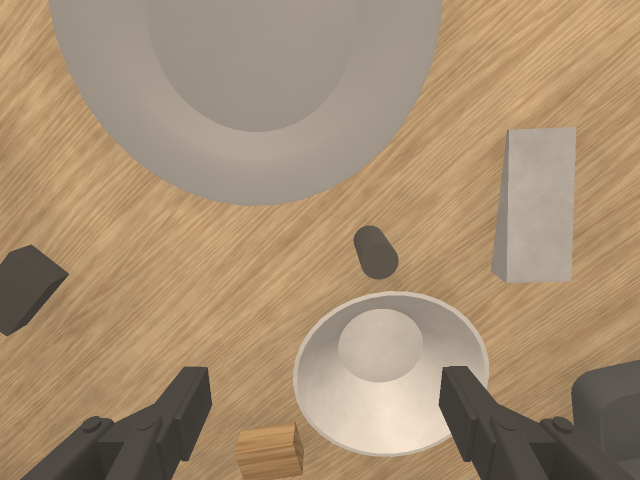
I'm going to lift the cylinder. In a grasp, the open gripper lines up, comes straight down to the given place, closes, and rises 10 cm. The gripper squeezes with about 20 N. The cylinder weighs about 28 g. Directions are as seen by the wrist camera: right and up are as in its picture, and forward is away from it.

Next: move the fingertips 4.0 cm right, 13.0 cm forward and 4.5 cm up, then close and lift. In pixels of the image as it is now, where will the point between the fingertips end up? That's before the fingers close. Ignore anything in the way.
[374, 251]

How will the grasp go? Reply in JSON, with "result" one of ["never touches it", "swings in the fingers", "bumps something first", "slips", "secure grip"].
{"result": "secure grip"}

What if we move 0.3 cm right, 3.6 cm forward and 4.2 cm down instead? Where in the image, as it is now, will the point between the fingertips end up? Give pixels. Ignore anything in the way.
[329, 440]

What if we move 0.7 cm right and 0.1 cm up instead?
[345, 383]

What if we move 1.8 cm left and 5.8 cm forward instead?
[290, 338]
